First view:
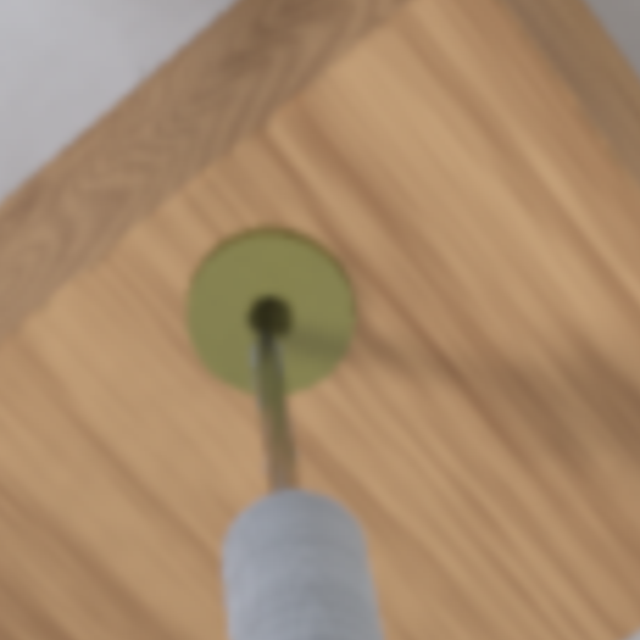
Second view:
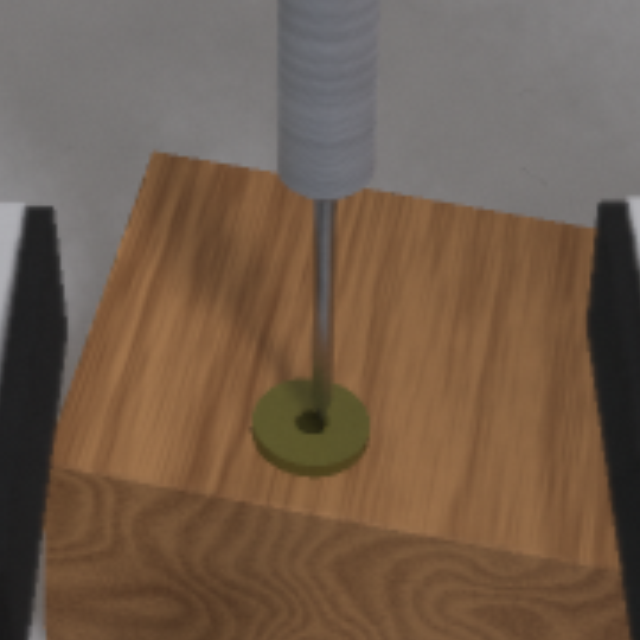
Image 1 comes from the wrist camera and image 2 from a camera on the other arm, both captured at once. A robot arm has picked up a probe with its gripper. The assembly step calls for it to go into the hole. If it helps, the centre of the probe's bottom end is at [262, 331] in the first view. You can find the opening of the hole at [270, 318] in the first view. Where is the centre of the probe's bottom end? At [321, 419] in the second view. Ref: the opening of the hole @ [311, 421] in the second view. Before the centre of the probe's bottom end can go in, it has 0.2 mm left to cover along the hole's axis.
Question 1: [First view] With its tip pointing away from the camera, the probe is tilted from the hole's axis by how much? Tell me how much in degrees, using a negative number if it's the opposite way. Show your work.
If it were straight, the probe would be seen about 25° from end-on
It's seen about 24° from end-on
Its rear end leans 25 - 24 = 1° nearer to the camera, so its tip points further from the camera
=> +1
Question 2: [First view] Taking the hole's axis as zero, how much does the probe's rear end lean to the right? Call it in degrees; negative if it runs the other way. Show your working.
Tip at [262, 331]
30 mm back along its center line: [286, 498]
If it were straight, that would be at [253, 505]
The difference has a component of 32.2 px to the right
At about 13.04 px/mm, that's 32.2 / 13.04 = 2.5 mm
Its rear end leans asin(2.5 / 30) = 5° that way, so its tip points to the left
=> +5
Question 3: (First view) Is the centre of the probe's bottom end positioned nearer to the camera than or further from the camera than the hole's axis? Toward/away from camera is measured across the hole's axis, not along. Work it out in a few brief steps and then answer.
The first view: tip at [262, 331], hole at [270, 318]
The second view: tip at [321, 419], hole at [311, 421]
Let g be the gap along the axis, d the offset away from the first view's camera, and s the offset to the right in the first view
s ≈ -0.6 mm
In the first view it looks 1.0 mm out along the axis: 0.42 g + 0.91 d = 1.0
In the second view it looks 0.3 mm out along the axis: 0.68 g + 0.5 d + 0.54 s = 0.3
Solving: g = 0.2 mm, d = 1.0 mm
=> further
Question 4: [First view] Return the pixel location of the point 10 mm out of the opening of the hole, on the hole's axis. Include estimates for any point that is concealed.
[267, 372]
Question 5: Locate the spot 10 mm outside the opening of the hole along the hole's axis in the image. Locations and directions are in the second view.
[318, 364]
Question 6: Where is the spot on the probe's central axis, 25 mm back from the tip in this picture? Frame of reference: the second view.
[324, 264]
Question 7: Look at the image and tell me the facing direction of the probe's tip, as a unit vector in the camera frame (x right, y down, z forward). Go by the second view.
[0.00, 0.73, 0.69]
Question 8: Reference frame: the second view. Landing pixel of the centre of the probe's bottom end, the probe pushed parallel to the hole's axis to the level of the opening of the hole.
[321, 420]
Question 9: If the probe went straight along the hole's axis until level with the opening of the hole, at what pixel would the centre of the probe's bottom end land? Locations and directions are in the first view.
[262, 330]
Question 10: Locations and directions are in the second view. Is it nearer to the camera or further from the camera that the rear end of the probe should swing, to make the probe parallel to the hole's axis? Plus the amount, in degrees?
3 deg nearer
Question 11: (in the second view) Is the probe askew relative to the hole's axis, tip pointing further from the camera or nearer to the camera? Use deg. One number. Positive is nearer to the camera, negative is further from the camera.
+3
